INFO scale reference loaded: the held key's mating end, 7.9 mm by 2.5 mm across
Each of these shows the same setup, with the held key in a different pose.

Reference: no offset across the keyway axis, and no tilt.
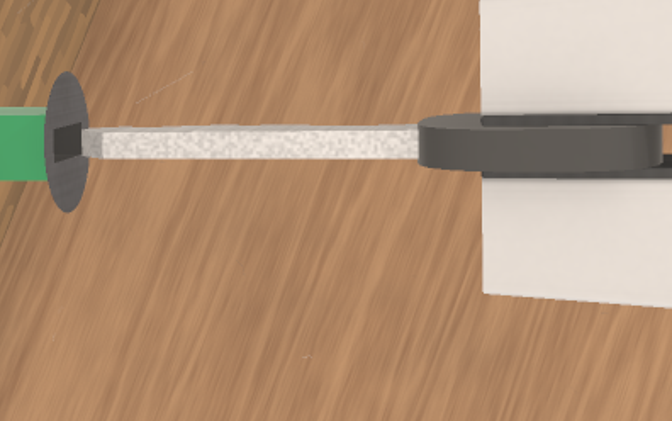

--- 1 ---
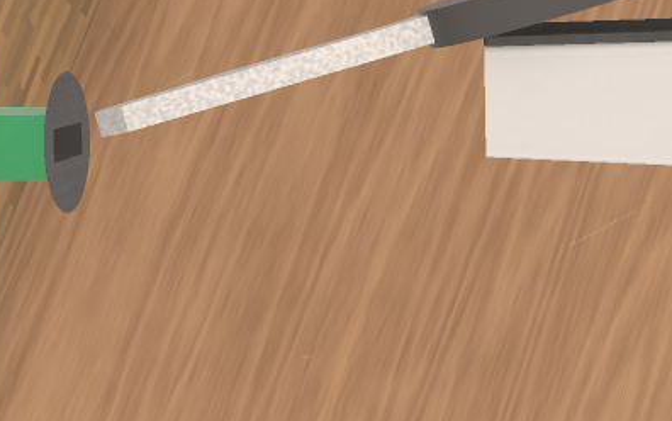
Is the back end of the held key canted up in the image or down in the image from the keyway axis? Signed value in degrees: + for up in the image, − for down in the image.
15.8
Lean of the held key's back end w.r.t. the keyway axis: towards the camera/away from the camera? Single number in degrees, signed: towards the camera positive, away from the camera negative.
-9.5
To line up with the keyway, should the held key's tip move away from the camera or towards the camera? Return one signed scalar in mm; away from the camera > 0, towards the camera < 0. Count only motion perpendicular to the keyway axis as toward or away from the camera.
0.1
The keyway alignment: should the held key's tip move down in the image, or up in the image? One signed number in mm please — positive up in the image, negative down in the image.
-1.7
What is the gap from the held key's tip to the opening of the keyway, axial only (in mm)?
3.3 mm
